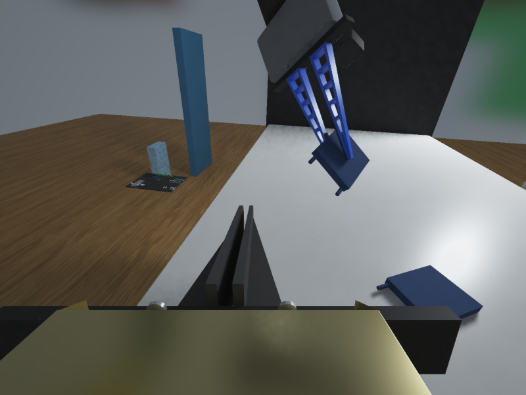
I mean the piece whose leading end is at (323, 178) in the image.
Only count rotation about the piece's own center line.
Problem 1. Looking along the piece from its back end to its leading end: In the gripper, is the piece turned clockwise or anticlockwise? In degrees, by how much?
8.6 deg clockwise
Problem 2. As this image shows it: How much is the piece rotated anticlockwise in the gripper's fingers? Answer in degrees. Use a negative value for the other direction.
8.6
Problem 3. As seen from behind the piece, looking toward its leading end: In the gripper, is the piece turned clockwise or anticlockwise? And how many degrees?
8.6 deg clockwise
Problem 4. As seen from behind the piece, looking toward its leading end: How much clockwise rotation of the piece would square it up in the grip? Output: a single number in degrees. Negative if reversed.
-8.6
